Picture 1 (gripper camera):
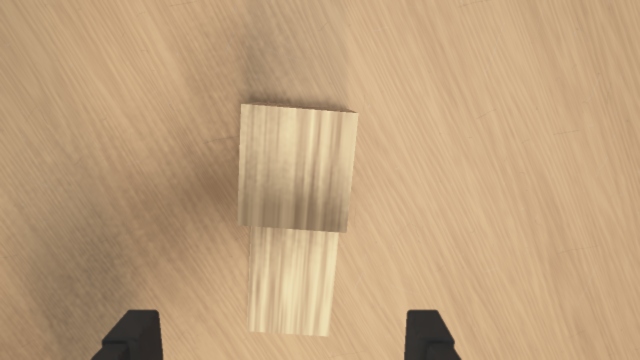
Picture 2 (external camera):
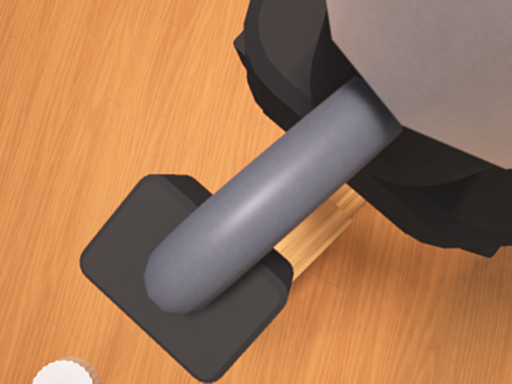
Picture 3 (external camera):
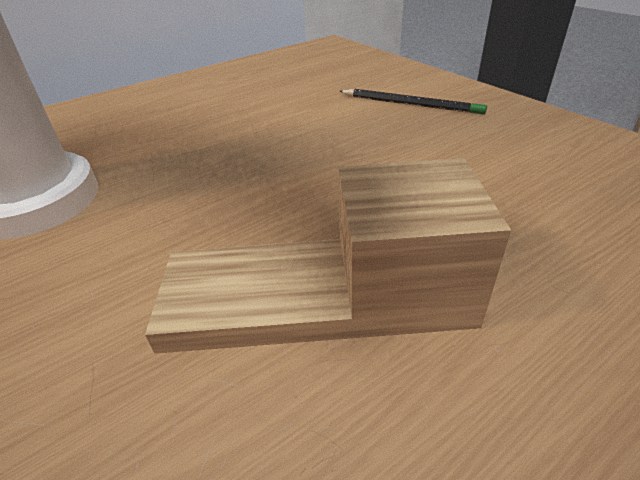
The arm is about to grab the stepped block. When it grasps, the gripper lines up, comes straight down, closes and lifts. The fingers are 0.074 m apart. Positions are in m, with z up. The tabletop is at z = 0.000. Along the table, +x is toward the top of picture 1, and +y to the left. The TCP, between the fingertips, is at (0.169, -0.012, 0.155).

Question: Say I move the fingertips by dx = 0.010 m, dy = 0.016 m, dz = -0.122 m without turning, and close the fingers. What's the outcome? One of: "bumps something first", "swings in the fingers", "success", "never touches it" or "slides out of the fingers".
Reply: bumps something first
